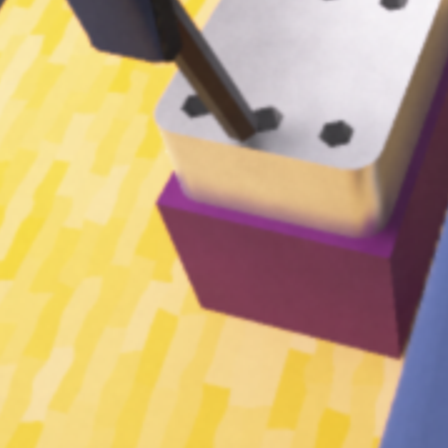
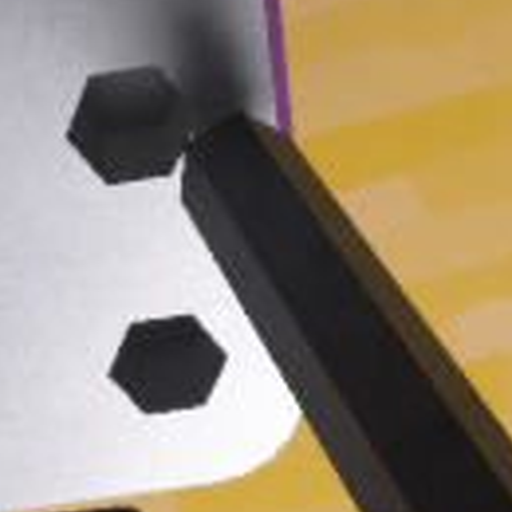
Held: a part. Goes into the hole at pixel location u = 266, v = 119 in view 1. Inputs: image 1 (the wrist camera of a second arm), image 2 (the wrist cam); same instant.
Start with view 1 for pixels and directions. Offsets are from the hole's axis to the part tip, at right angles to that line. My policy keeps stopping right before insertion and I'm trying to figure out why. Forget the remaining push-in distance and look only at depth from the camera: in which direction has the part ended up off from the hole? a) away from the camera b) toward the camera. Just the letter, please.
b

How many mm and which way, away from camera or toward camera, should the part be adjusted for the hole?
4.0 mm away from the camera.

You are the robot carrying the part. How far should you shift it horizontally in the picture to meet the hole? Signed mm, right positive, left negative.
+6.2 mm

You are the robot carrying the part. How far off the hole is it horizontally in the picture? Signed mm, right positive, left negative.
-6.2 mm

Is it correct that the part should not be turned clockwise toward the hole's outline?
No

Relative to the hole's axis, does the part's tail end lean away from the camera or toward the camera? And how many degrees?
5.5° toward

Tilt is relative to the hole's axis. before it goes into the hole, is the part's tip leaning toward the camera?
no
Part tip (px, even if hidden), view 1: [243, 128]
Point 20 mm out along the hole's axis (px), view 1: [253, 67]
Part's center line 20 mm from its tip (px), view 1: [215, 87]
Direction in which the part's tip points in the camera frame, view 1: [0.22, 0.52, 0.83]
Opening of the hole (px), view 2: [131, 126]
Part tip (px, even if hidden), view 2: [232, 165]
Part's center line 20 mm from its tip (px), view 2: [322, 303]
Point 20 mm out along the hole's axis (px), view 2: [142, 237]
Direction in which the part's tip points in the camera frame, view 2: [-0.21, -0.60, 0.77]
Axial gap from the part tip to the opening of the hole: 3.1 mm
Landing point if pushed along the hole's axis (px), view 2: [228, 149]
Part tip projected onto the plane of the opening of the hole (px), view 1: [246, 136]

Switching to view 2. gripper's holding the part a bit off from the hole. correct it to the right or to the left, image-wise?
to the left

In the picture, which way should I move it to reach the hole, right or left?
left
